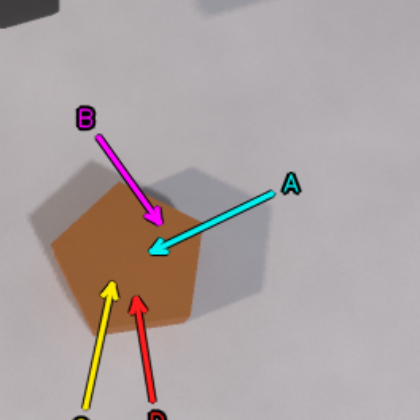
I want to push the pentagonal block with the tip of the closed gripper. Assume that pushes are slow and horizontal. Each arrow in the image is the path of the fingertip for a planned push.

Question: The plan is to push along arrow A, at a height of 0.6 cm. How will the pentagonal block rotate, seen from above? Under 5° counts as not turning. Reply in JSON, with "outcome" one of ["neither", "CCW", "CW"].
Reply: {"outcome": "neither"}
